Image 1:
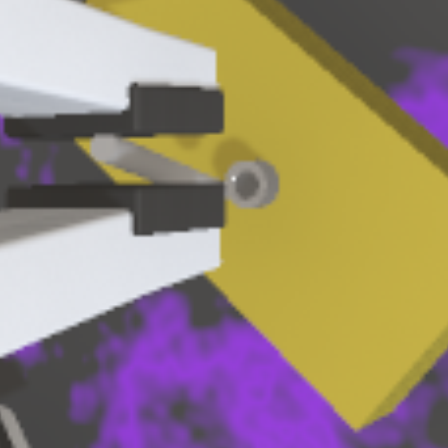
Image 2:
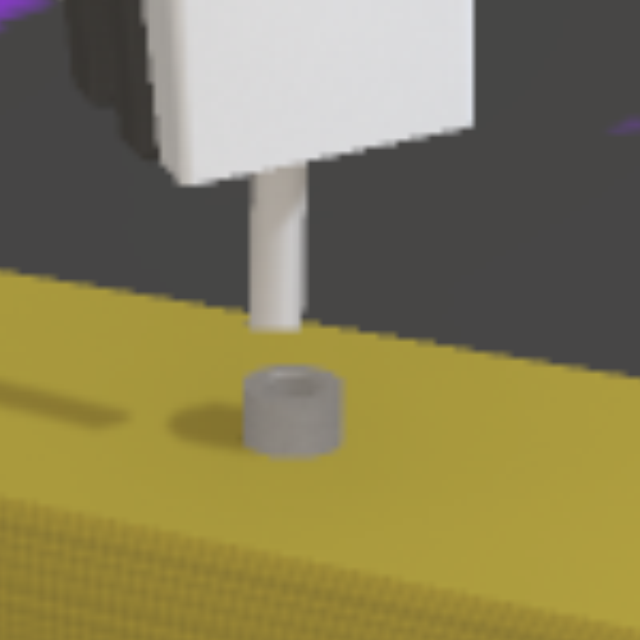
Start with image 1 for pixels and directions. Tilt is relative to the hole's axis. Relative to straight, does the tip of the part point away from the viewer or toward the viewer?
away

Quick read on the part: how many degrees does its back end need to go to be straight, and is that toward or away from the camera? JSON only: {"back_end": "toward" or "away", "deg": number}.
{"back_end": "away", "deg": 5.7}

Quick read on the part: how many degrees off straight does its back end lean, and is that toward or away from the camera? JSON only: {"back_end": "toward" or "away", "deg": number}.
{"back_end": "toward", "deg": 5.7}

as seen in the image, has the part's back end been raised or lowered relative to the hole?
it's been raised.

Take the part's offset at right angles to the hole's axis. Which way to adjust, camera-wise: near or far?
Near.

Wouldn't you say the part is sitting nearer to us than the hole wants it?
No

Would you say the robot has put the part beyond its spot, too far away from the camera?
Yes

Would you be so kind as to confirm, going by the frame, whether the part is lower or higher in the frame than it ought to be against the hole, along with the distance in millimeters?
Lower, 1 mm

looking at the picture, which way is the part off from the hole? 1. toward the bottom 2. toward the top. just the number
1

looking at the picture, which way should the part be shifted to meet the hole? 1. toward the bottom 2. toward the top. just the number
2
